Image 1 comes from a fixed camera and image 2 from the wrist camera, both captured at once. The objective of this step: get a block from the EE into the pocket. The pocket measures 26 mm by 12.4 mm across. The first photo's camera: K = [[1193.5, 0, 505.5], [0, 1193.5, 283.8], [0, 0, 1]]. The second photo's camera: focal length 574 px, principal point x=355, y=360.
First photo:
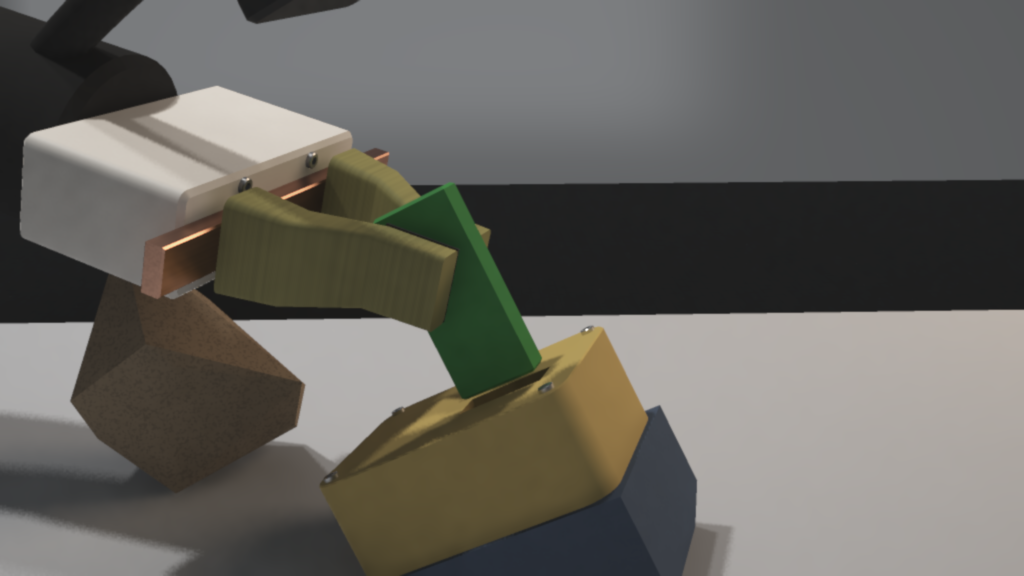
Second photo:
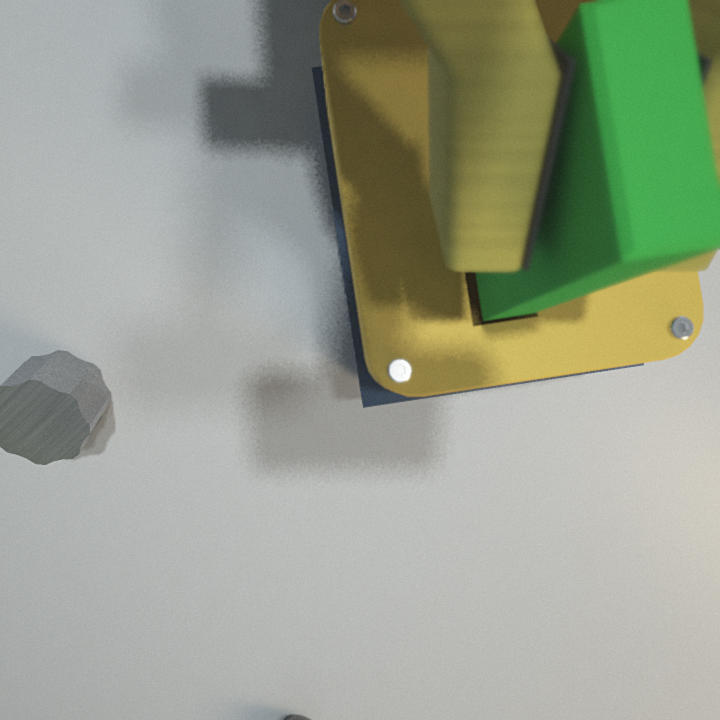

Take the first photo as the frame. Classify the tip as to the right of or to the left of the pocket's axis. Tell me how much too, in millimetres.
0.7 mm right
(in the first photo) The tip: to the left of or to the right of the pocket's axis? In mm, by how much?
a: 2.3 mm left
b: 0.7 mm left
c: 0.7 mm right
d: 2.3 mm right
c
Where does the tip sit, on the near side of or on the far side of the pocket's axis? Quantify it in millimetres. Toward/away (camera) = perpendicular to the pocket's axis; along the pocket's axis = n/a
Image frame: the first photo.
0.5 mm to the near side
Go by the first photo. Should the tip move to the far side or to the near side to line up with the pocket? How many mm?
0.5 mm to the far side
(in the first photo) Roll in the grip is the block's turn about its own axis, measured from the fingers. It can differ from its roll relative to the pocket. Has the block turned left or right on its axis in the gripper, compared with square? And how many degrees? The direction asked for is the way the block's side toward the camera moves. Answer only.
8.6° right
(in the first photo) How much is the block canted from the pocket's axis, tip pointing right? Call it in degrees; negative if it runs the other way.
-0.1
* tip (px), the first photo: x=503, y=381
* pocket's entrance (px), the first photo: x=505, y=390
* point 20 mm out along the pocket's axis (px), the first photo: x=472, y=326
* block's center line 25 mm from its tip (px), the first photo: x=463, y=301
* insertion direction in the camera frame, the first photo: [0.45, 0.89, 0.10]
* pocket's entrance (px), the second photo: x=494, y=253
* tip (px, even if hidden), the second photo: x=497, y=255
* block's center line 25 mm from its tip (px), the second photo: x=542, y=217
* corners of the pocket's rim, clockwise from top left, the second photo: x=451, y=190, x=516, y=180, x=538, y=316, x=472, y=326
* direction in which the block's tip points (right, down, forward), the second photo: [0.00, 0.03, 1.00]
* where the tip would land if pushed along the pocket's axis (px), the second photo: x=494, y=257
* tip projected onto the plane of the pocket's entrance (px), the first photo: x=507, y=389
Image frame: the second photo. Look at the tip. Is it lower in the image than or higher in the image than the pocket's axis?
lower
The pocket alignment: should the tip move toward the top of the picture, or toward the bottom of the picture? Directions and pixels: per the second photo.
up
